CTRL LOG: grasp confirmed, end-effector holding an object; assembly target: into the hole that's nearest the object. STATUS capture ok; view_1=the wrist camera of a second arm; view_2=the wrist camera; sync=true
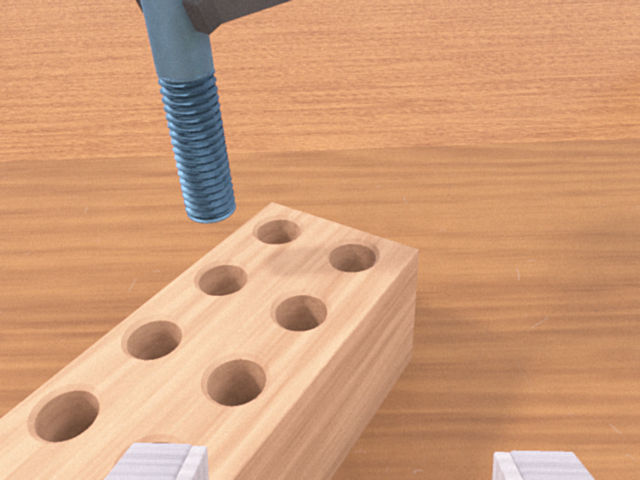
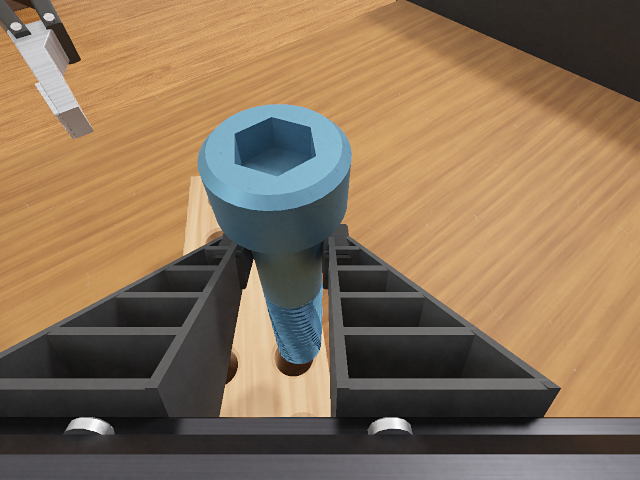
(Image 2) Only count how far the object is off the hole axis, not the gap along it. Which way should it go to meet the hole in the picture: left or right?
Left
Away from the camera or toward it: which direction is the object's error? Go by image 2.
Toward the camera.
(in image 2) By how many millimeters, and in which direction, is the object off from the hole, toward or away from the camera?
4.6 mm toward the camera
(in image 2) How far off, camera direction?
4.6 mm too close to the camera.
